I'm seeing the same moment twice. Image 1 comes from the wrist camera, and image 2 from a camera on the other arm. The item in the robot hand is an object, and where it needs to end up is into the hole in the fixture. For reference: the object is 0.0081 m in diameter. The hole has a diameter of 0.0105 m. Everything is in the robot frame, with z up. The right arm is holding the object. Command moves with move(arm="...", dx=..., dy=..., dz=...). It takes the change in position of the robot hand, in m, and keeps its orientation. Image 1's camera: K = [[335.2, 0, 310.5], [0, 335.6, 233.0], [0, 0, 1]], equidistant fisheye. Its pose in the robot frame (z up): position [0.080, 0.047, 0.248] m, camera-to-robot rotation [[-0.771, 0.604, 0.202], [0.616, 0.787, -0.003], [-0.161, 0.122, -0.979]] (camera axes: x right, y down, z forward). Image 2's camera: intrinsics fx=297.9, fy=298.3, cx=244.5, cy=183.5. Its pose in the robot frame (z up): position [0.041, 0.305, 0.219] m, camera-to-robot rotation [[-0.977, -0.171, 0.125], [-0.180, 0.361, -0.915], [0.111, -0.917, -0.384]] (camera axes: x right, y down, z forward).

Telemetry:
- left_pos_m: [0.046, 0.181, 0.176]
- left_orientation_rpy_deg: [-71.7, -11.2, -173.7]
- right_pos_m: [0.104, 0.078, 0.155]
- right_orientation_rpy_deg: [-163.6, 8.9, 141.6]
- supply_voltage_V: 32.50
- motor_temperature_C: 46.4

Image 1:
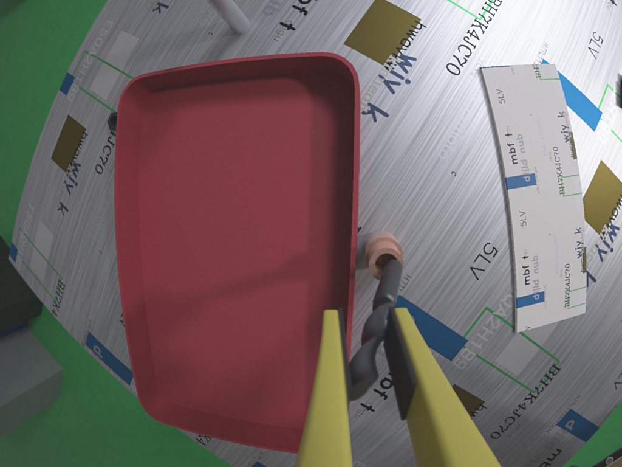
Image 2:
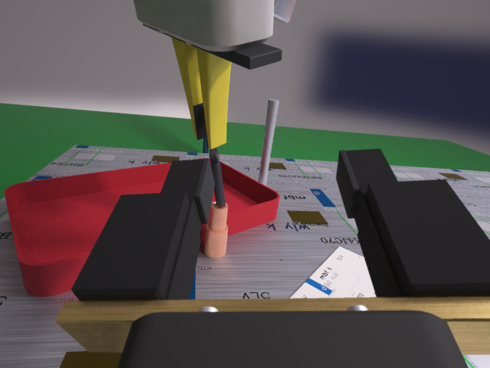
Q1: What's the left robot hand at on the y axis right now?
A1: 0.181 m
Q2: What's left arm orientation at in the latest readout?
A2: [-71.7, -11.2, -173.7]
